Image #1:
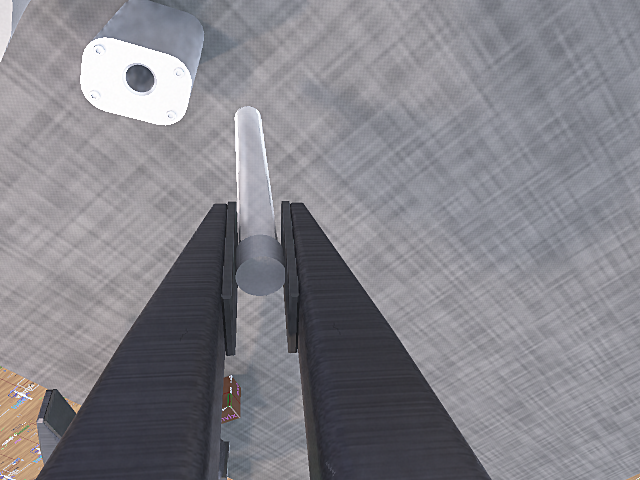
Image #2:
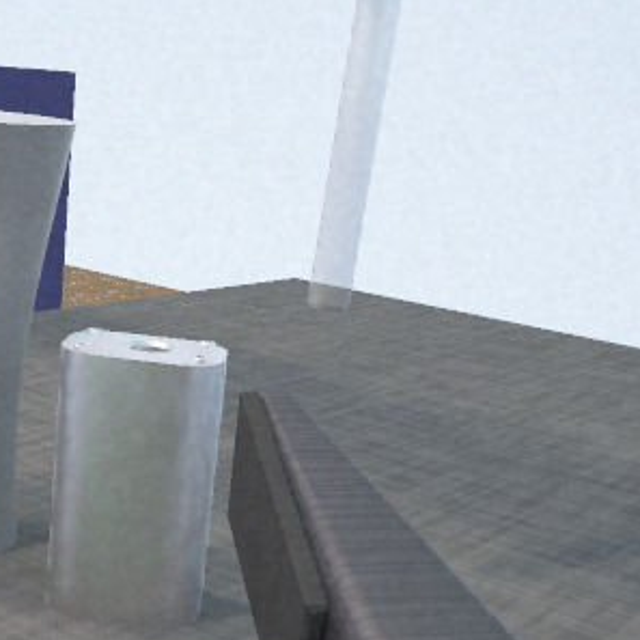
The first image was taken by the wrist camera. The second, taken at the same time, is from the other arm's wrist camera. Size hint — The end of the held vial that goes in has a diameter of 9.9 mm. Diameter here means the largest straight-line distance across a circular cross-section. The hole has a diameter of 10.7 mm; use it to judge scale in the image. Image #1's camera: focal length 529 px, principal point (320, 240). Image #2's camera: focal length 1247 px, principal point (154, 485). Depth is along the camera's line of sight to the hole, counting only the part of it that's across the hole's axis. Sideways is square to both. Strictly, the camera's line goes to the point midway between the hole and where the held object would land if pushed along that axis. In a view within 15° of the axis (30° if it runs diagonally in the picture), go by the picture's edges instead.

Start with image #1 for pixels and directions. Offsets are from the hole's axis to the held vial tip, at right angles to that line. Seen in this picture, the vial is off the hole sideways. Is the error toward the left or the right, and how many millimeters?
Toward the right, 41.4 mm
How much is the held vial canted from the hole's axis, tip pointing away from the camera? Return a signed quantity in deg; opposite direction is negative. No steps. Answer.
1
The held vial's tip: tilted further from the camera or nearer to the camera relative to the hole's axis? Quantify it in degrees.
further, 1°
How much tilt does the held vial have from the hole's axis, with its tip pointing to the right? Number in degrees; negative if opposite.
-2
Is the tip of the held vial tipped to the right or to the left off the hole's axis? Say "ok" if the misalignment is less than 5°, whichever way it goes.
ok
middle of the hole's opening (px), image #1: (139, 79)
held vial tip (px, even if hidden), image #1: (247, 117)
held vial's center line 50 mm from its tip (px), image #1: (253, 182)
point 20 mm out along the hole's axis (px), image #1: (129, 99)
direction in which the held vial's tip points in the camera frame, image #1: [-0.14, -0.58, 0.81]
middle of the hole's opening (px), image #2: (150, 346)
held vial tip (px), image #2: (327, 308)
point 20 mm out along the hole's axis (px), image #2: (157, 264)
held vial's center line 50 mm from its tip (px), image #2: (363, 90)
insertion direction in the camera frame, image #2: [-0.09, 0.94, 0.32]
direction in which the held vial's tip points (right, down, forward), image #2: [-0.12, 0.94, 0.31]
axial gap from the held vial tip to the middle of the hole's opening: 13.8 mm
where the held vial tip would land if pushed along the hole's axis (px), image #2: (319, 364)
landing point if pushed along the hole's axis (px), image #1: (248, 104)
